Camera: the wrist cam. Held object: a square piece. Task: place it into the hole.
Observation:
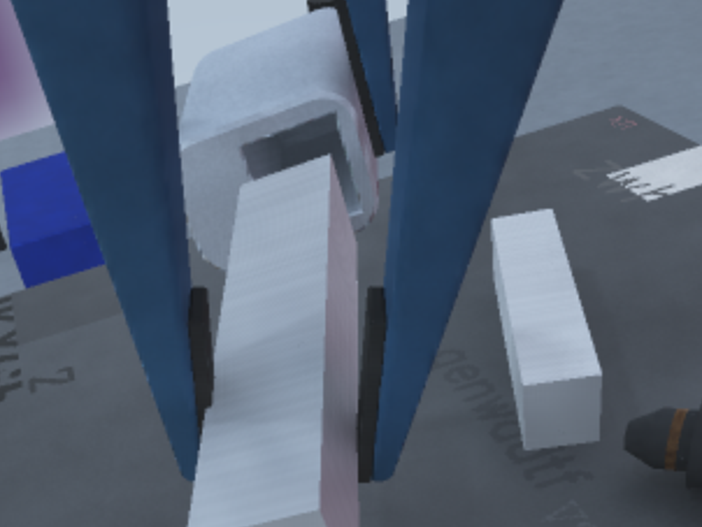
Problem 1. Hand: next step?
It's lined up and straight, so guide it straight in.
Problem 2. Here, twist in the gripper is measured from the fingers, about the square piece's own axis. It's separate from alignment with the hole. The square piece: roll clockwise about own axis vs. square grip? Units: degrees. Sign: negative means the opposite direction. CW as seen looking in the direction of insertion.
-19
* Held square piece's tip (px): (300,215)
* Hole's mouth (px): (302,180)
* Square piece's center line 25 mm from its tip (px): (295,285)
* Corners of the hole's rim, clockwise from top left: (240,147), (333,114), (360,210), (273,239)
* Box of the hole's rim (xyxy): [240, 114, 360, 239]
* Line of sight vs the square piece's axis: 25°
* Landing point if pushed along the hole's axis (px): (302,180)
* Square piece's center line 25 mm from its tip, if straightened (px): (294,284)
